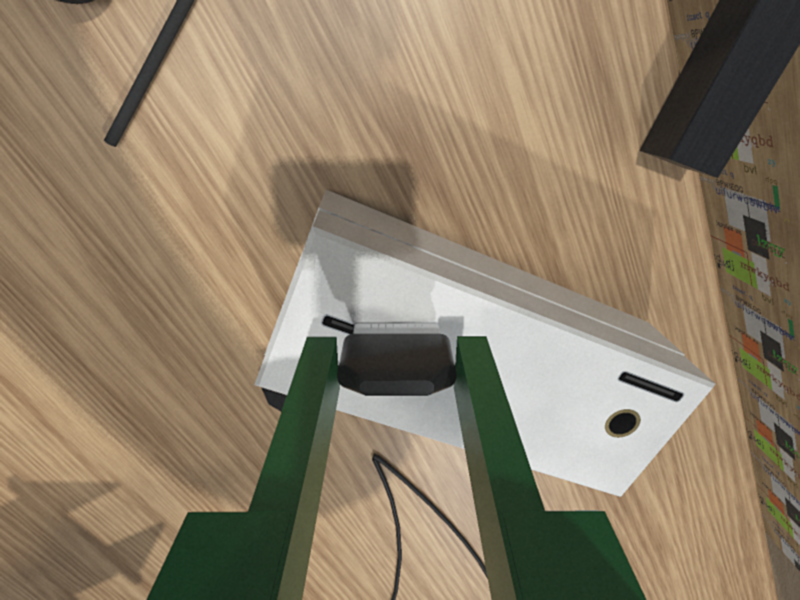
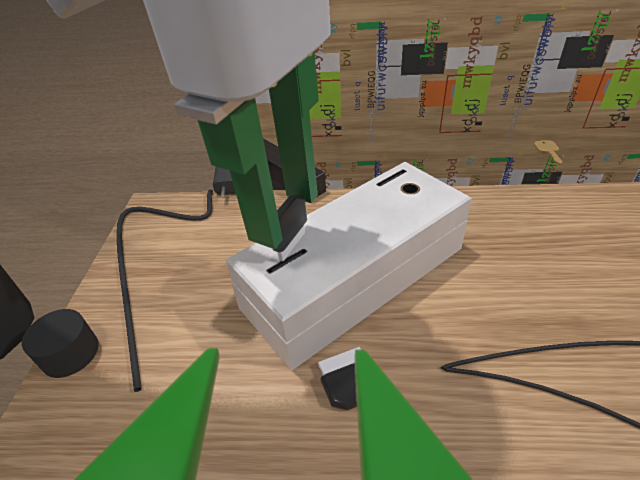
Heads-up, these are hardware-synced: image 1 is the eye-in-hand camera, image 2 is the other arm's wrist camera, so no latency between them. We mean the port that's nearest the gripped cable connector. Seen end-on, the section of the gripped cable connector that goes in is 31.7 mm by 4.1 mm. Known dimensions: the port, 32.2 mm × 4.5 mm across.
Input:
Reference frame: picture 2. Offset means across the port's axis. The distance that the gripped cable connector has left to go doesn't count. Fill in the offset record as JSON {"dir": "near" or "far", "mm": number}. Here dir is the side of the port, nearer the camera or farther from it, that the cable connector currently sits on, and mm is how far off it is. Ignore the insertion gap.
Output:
{"dir": "far", "mm": 12}

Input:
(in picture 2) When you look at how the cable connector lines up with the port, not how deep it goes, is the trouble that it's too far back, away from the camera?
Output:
Yes

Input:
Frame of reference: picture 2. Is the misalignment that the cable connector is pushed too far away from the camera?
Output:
Yes

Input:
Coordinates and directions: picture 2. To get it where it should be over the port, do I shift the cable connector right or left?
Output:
left

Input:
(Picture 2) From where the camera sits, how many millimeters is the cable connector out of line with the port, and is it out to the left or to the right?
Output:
5 mm, to the right

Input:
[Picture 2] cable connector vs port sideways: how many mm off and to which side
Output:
5 mm, right

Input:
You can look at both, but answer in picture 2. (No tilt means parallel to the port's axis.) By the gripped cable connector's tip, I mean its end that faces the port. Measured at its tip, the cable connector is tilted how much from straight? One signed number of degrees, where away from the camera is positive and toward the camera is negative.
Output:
+3°

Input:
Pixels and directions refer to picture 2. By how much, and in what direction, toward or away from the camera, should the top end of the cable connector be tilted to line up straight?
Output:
3° away from the camera

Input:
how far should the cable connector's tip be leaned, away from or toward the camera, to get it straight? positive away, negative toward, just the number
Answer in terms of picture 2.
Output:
-3°

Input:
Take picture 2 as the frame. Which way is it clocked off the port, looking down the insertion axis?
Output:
Counterclockwise

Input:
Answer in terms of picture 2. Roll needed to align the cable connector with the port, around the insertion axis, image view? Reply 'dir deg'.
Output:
cw 23

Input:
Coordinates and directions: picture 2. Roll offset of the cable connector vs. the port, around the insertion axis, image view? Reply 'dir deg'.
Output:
ccw 23
